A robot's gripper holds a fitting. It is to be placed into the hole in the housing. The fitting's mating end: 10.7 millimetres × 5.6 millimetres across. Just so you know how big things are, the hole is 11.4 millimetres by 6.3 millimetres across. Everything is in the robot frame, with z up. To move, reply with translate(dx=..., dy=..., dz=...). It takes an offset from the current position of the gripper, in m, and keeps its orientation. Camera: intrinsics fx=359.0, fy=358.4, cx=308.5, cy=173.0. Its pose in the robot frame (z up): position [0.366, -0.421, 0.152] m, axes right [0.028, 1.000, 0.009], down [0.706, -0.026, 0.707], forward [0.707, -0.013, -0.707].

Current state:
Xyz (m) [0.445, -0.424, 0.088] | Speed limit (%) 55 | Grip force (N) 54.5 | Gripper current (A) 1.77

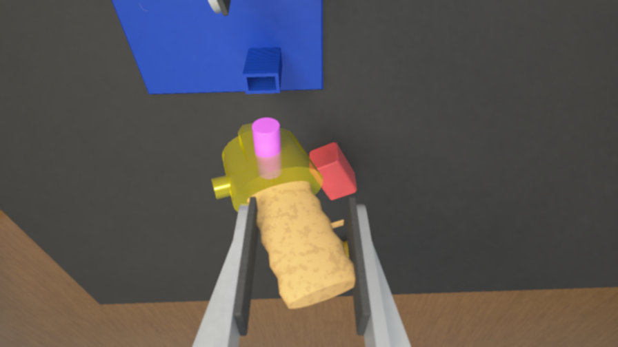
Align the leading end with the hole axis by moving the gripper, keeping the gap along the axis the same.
translate(dx=-0.004, dy=0.003, dz=0.000)
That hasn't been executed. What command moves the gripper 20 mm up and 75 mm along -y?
translate(dx=0.000, dy=-0.075, dz=0.020)
